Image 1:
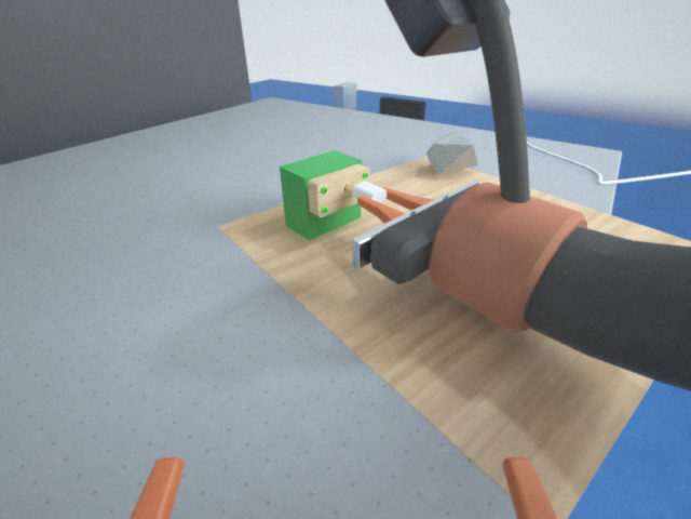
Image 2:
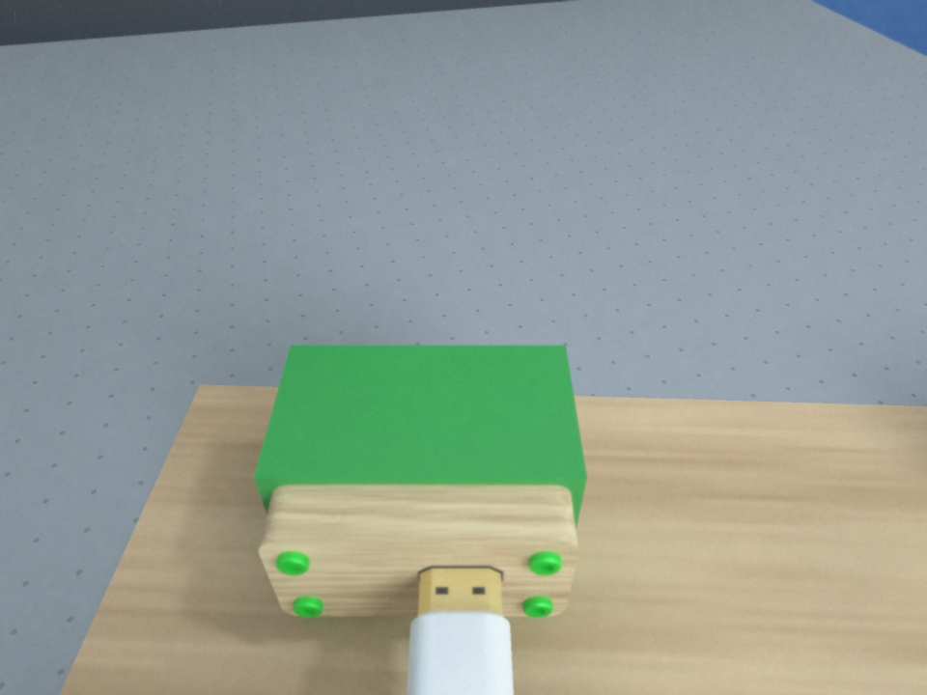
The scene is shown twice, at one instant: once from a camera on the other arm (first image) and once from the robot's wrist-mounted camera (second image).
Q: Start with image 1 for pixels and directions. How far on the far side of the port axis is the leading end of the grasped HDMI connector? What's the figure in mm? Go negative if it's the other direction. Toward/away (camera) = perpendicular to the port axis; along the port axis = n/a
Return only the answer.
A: -0.2
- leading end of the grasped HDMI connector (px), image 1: [351, 185]
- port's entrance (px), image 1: [351, 185]
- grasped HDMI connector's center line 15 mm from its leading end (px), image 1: [365, 191]
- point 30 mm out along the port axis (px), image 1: [379, 198]
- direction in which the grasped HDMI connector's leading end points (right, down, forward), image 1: [-0.67, -0.43, 0.61]
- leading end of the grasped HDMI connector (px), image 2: [460, 573]
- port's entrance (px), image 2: [460, 573]
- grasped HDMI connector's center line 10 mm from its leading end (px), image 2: [460, 630]
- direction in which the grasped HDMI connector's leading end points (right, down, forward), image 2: [0.00, -0.69, 0.72]
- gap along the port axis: 0.2 mm
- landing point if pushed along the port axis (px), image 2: [460, 572]
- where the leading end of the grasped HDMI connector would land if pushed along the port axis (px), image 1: [351, 185]
